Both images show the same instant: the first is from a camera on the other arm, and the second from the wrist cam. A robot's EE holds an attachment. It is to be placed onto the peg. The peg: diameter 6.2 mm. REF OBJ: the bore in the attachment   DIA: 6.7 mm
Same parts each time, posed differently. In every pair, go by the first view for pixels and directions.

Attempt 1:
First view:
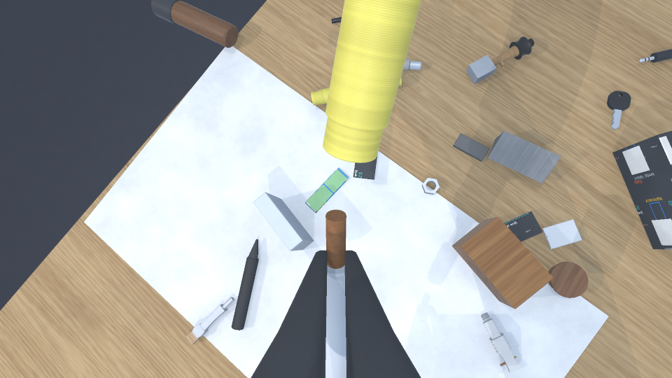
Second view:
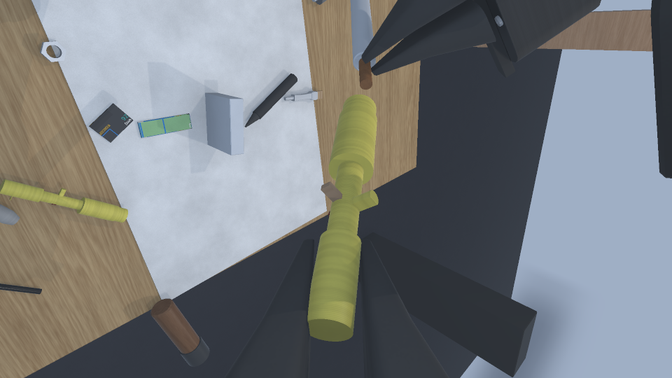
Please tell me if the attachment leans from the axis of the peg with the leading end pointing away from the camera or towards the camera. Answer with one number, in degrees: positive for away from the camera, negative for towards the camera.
-1
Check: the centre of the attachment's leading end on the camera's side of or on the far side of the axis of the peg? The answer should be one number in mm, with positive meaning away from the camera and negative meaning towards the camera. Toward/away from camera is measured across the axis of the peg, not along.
2.3
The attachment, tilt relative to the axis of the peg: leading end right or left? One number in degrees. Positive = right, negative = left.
-10
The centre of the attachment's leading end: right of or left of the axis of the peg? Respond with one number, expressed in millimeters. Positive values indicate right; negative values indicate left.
3.8
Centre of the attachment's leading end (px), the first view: x=349, y=150
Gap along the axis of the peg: 20.2 mm

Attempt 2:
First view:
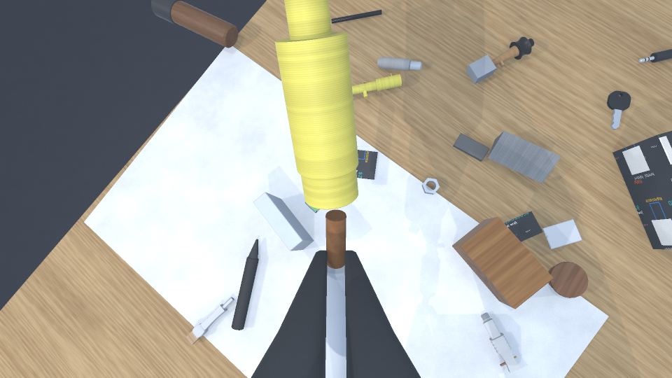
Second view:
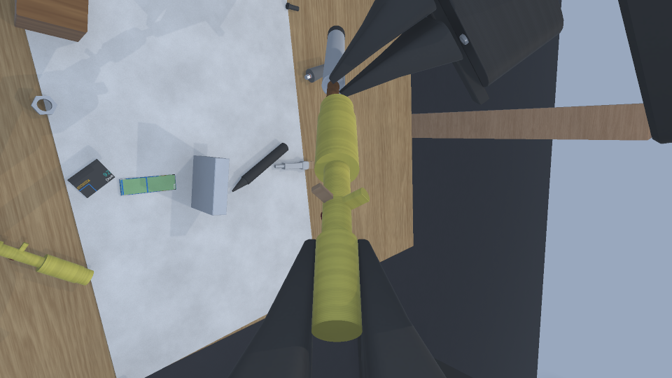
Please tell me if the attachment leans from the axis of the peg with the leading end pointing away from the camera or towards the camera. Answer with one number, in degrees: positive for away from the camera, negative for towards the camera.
-4
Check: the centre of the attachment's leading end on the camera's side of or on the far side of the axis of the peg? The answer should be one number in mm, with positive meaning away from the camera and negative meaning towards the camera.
-1.8
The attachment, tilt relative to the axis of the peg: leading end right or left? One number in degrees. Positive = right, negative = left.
6
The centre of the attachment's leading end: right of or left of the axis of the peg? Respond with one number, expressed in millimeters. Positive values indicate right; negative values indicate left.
-1.2
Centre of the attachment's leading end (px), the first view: x=331, y=196
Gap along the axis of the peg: 7.9 mm
